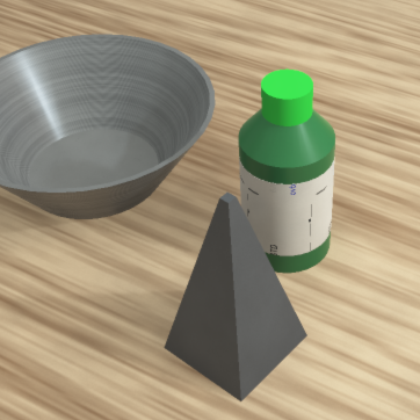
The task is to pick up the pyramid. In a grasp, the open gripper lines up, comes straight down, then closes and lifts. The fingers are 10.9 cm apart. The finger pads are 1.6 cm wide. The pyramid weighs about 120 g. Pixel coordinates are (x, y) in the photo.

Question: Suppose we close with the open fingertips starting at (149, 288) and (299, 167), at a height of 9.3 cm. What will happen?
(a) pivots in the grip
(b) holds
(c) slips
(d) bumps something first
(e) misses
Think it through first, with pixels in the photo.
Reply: Way in: clear.
The fingers overlap it by 1.6 cm from their tips.
Width at the pads: 1.2 cm
Once gripped, the pads press on it about 15° from head-on.
Weight: about 120 g
Center of mass: (234, 306), 0.0 cm horizontally from the middle of where it's gripped
The pads can hold that.
Answer: b
